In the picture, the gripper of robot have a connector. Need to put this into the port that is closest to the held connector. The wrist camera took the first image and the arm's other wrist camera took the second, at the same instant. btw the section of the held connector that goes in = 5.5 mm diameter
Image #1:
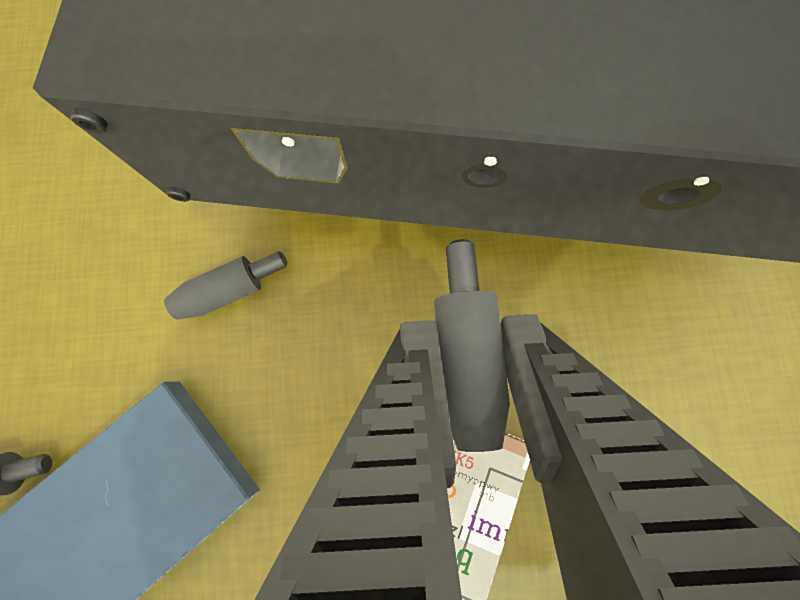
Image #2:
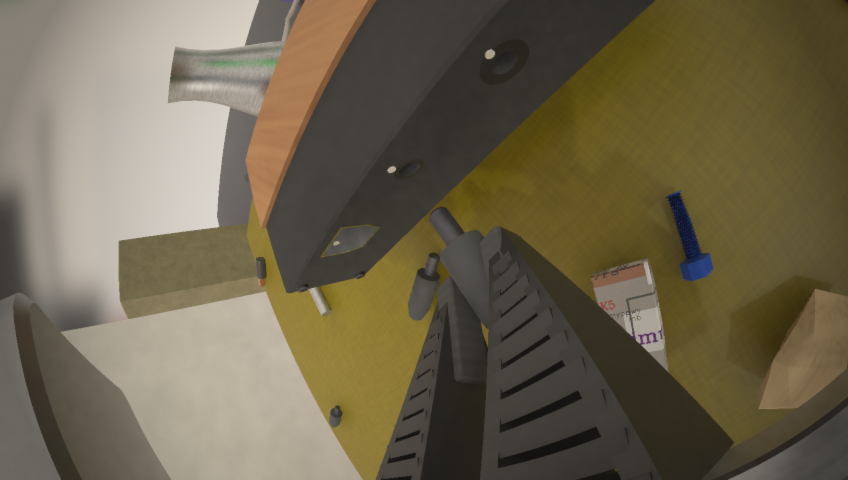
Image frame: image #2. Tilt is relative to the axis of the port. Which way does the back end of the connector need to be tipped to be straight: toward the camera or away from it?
The back end needs to be tipped away from the camera.

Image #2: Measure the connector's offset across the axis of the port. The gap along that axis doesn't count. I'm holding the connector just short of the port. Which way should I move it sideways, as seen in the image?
Left.

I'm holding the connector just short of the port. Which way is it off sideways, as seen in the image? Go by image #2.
Right.

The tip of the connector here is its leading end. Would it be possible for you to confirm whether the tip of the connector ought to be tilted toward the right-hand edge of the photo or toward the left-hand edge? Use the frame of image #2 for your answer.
It ought to be tilted toward the right-hand edge.

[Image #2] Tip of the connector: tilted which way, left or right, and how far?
6° to the left

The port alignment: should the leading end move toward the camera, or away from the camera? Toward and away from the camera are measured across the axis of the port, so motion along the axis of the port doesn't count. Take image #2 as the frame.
Toward

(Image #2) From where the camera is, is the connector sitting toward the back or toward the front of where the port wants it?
back
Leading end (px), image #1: x=459, y=243
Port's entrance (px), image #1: x=484, y=176
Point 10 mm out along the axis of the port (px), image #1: x=480, y=228
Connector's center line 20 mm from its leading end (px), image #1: x=469, y=348
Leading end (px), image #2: x=436, y=212
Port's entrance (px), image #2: x=409, y=169
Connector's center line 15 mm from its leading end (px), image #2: x=469, y=259
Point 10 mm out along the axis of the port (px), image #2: x=426, y=202
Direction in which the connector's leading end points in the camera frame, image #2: [-0.50, -0.76, 0.42]
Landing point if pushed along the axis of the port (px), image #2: x=417, y=177
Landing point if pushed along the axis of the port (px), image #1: x=464, y=188

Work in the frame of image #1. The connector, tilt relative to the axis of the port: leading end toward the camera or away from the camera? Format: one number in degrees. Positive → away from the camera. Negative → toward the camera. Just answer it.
1
